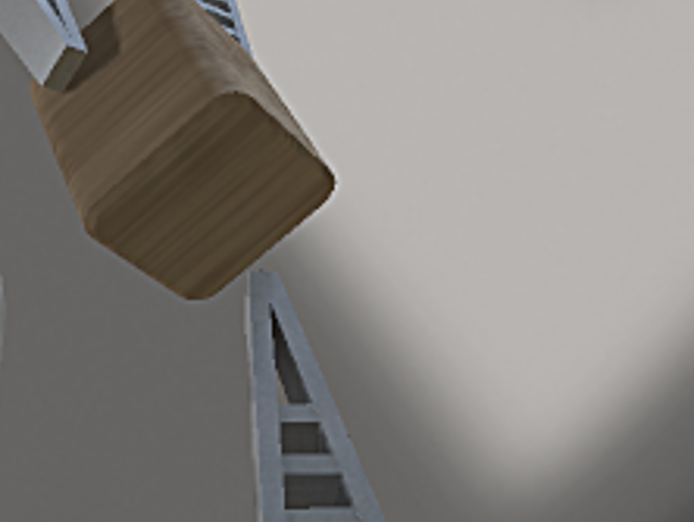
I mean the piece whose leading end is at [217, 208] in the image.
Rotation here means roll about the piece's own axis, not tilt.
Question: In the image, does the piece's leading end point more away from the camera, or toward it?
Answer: toward
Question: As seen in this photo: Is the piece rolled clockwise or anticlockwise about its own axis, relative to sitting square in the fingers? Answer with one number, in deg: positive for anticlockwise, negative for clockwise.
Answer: -18
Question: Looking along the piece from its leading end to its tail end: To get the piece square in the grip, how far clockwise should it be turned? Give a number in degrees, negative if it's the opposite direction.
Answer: -18
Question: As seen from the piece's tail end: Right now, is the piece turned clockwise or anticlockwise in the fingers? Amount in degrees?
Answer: 18° anticlockwise
